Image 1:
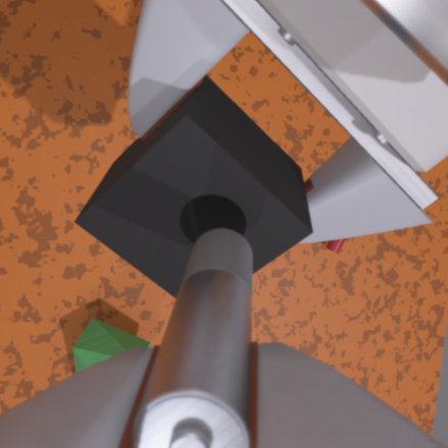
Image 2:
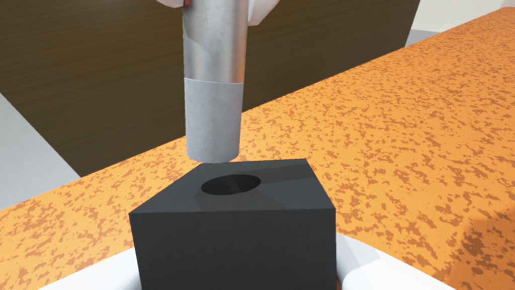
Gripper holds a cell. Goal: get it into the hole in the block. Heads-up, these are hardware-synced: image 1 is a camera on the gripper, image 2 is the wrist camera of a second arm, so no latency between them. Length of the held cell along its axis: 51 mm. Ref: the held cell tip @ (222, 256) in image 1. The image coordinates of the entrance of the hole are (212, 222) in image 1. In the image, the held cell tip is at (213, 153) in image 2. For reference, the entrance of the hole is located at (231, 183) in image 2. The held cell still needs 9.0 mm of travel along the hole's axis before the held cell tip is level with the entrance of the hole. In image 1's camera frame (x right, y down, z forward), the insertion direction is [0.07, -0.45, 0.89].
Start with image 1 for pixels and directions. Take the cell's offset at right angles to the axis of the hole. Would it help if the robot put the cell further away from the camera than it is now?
No
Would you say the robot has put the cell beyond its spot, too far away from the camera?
Yes
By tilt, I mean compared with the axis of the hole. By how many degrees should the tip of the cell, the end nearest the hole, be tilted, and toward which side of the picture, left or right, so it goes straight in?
2° to the left
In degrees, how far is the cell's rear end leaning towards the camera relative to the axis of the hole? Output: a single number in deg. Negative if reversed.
15
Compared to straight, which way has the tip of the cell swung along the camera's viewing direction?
Away from the camera
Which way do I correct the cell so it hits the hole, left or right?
left
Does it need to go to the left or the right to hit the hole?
left
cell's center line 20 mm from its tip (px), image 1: (214, 303)
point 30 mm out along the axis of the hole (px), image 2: (220, 73)
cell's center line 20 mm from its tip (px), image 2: (214, 78)
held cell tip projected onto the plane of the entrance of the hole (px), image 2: (216, 184)
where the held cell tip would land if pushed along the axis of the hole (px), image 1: (225, 232)
